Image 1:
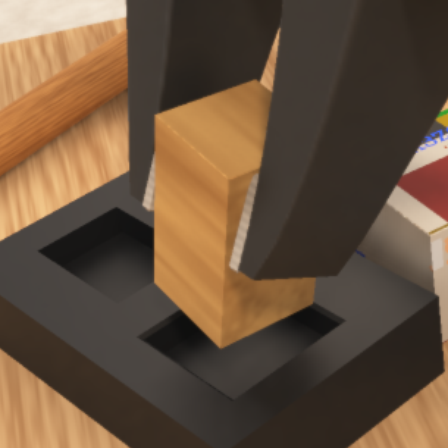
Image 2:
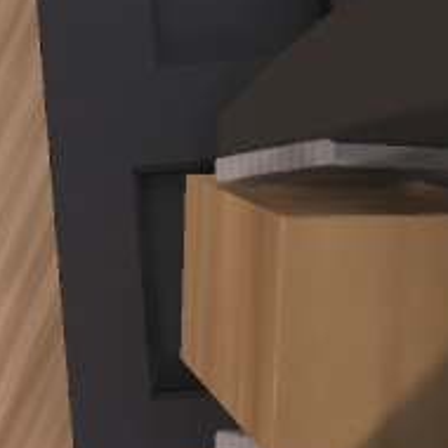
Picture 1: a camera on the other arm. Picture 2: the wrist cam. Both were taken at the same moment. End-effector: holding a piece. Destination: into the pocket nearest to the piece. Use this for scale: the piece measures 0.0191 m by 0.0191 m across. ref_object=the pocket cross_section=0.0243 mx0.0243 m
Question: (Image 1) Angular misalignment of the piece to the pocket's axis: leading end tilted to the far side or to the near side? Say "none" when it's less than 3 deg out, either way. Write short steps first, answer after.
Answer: If it were straight, the piece would be seen about 53° from end-on
It's seen about 47° from end-on
Its back end leans 53 - 47 = 6° to the near side, so its leading end points to the far side
Answer: Far side
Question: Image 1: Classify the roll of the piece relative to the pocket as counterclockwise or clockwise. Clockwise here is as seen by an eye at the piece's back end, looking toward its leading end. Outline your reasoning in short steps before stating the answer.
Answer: Across its leading end, its midline runs from (186, 315) to (278, 273)
Matched to the pocket, that would run from (189, 318) to (275, 270)
So it's rolled about 5° clockwise
Answer: Clockwise
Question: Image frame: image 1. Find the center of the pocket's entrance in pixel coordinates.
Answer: (241, 328)
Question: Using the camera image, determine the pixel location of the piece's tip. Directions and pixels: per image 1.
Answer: (233, 293)
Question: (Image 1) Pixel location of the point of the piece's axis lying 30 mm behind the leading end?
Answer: (241, 151)
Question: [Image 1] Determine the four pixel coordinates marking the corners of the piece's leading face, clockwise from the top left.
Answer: (154, 283), (245, 243), (312, 304), (220, 349)
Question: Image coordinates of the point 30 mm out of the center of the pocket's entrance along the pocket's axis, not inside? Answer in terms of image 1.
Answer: (211, 183)
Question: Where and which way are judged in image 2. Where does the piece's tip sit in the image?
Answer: (277, 266)
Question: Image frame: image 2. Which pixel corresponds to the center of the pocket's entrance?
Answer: (263, 273)
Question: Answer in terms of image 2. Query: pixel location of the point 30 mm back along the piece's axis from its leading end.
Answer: (382, 326)
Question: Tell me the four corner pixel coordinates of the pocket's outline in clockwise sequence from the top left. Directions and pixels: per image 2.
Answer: (139, 172), (371, 150), (390, 377), (157, 393)
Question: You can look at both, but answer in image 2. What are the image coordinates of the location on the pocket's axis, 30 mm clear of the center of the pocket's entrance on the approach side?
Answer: (320, 264)
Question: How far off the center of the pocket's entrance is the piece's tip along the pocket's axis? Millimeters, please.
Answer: 7.2 mm
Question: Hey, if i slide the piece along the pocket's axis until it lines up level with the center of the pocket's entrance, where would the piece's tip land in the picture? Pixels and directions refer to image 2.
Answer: (265, 268)
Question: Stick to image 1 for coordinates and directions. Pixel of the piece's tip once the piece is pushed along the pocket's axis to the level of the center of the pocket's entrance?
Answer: (240, 326)
